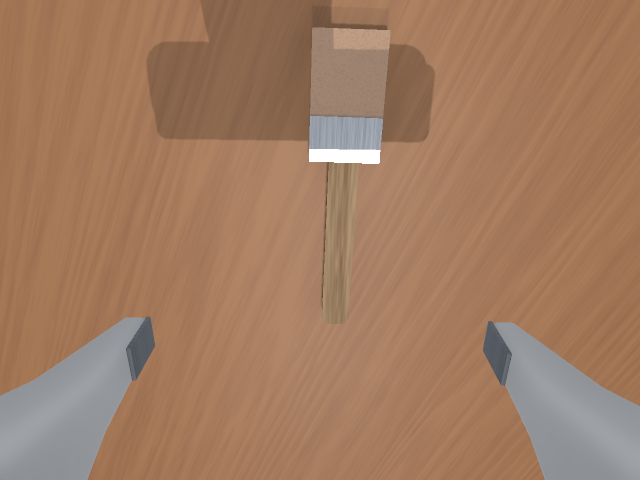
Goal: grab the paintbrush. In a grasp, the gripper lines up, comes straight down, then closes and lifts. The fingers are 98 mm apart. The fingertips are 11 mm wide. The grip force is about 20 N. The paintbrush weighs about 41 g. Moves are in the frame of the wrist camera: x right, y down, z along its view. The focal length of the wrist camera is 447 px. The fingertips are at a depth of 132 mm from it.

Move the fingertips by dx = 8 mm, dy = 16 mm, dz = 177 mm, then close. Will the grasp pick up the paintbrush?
Yes
